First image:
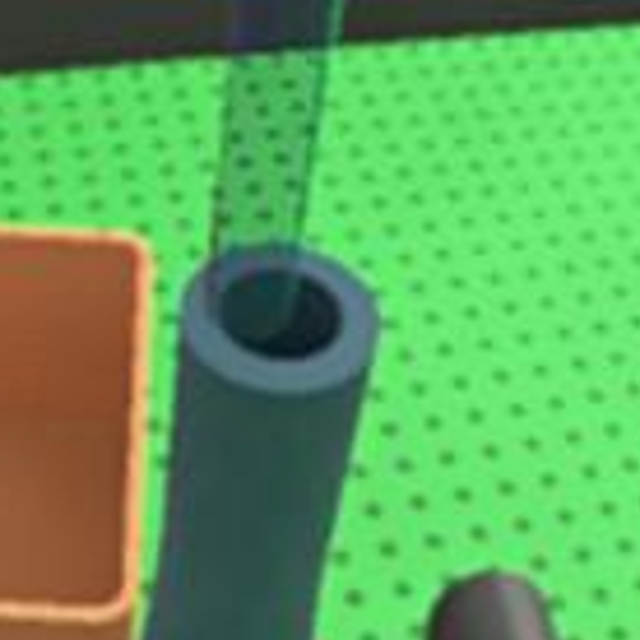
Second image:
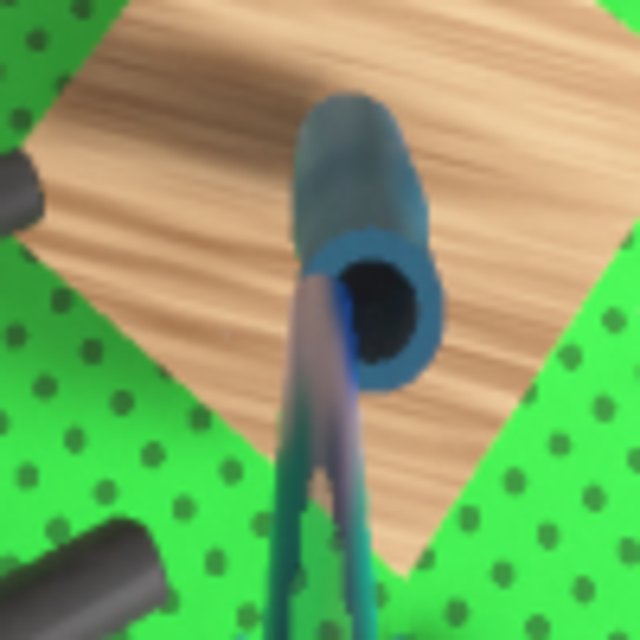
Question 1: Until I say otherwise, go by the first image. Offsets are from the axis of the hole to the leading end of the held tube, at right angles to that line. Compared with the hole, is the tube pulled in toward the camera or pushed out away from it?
Pulled in

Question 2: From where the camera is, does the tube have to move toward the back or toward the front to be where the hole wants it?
back

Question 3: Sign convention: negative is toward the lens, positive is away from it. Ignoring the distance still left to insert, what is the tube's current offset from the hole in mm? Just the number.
-4.9

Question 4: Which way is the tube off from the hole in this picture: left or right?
left
